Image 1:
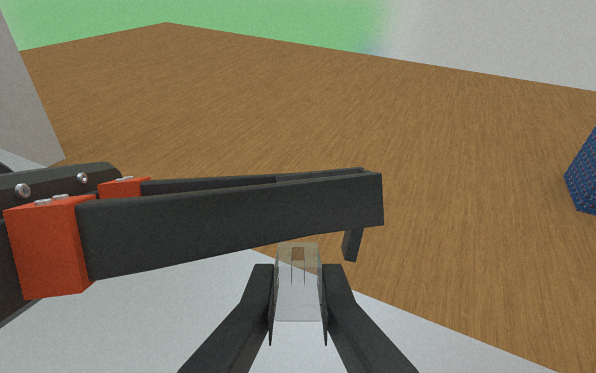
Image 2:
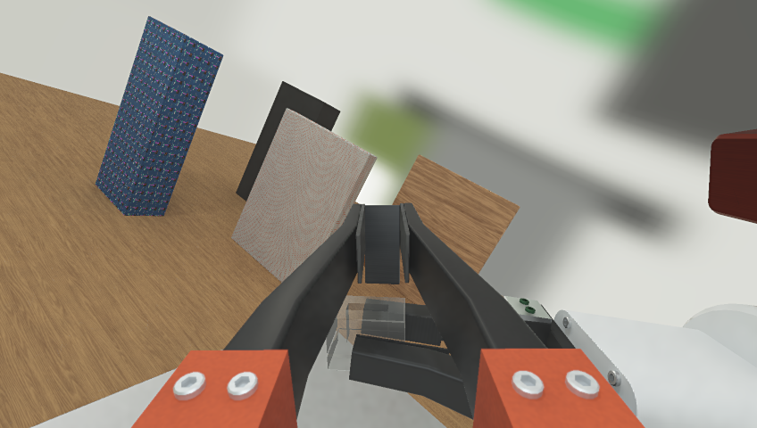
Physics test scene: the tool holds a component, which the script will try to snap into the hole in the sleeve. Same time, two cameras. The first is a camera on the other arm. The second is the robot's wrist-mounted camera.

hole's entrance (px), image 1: [297, 253]
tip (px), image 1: [347, 254]
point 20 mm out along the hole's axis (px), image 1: [297, 208]
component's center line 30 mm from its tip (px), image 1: [364, 186]
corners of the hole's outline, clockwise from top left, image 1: [291, 246], [304, 246], [304, 260], [291, 260]
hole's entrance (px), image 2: [367, 307]
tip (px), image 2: [382, 282]
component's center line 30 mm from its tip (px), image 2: [382, 218]
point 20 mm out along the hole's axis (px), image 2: [366, 260]
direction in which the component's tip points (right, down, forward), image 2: [0.00, 1.00, 0.03]
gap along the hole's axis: 0.9 mm
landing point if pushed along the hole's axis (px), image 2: [382, 284]
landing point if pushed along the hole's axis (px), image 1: [347, 256]
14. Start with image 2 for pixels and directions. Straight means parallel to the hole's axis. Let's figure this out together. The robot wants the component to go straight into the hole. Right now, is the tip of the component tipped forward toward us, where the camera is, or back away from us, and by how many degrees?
Forward toward us, 12 degrees.
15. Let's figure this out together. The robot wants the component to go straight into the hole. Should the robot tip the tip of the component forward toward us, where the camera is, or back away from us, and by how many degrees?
Back away from us, 12 degrees.
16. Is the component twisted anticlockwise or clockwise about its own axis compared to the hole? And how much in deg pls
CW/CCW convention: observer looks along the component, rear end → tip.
clockwise, 3 degrees
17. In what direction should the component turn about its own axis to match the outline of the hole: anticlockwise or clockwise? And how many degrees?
anticlockwise, 3 degrees
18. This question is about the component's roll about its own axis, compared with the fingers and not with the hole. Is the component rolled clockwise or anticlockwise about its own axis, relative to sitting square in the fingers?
clockwise
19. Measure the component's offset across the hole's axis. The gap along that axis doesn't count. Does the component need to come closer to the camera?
Yes.
